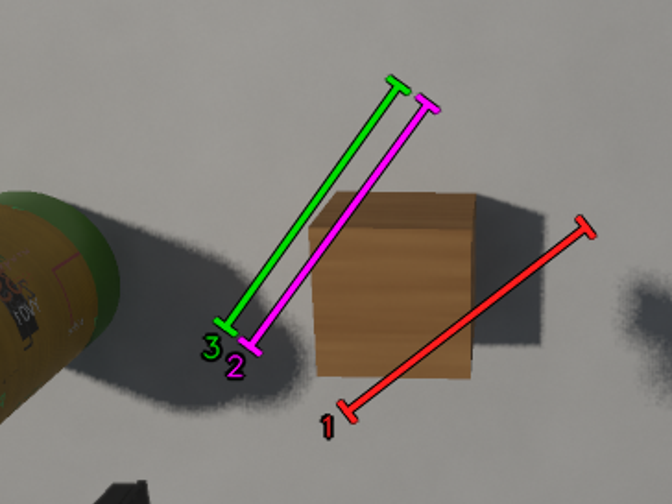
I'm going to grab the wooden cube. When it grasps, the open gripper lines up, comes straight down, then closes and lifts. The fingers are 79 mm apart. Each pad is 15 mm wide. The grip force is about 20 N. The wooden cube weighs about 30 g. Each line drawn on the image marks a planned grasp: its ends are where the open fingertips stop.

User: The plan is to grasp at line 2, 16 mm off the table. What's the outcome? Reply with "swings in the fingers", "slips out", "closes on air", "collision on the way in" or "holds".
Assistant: slips out
